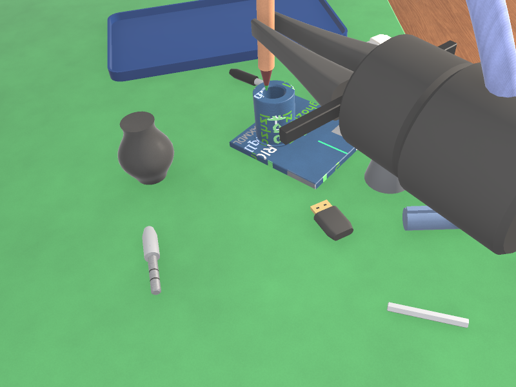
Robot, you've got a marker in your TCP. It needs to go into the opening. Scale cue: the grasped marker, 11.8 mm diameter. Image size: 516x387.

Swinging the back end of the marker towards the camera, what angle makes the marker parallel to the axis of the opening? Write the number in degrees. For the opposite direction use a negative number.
-5

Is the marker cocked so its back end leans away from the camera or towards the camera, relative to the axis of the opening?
Towards

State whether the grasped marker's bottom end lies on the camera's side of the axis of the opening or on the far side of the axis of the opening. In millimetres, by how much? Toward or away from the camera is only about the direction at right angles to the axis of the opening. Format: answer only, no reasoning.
13.5 mm to the camera's side

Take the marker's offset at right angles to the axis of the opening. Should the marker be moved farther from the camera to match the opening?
Yes

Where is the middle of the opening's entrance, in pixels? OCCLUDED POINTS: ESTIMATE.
(273, 91)

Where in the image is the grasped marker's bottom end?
(266, 90)

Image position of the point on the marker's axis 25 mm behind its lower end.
(266, 62)

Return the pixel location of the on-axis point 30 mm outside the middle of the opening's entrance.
(271, 57)

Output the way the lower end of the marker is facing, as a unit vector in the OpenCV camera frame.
[0.02, 0.66, 0.75]

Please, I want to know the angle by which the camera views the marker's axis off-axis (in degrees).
53

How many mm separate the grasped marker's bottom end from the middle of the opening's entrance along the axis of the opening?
10.4 mm

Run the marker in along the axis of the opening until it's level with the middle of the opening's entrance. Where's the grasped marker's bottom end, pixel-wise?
(267, 101)
